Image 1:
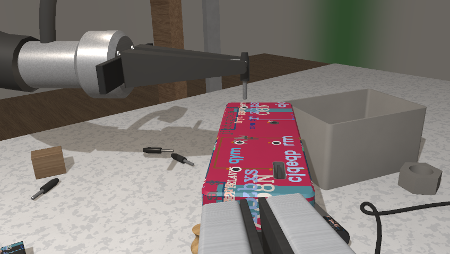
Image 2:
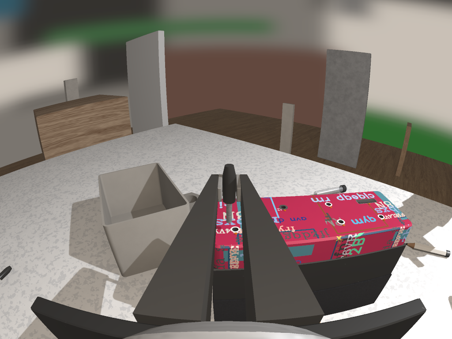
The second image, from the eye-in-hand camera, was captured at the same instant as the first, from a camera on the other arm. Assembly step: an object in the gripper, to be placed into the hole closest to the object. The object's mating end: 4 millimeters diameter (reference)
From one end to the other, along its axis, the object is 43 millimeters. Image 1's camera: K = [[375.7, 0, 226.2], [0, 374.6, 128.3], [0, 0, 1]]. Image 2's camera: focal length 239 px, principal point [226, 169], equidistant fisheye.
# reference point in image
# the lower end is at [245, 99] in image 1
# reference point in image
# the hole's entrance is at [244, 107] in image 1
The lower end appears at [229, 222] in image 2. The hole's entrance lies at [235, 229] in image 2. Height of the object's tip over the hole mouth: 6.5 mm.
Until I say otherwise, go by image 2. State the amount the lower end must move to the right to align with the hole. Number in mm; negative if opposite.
4.5
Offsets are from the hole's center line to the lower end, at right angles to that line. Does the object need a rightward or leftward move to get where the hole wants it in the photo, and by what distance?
Rightward, 4.5 mm
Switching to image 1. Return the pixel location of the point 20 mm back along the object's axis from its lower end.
[244, 78]
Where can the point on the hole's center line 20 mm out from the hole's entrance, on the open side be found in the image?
[244, 86]
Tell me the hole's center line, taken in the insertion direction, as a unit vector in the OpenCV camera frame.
[0.03, 0.93, 0.35]
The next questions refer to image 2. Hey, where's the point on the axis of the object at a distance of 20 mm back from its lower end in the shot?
[229, 197]
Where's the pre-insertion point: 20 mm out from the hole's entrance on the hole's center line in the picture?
[235, 206]
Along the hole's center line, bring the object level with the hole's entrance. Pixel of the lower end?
[229, 229]
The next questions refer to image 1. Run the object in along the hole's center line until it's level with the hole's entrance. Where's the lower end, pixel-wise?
[245, 105]
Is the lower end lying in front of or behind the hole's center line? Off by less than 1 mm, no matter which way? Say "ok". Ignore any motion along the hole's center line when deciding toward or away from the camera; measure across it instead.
Behind
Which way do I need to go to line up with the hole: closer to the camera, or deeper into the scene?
Closer to the camera.
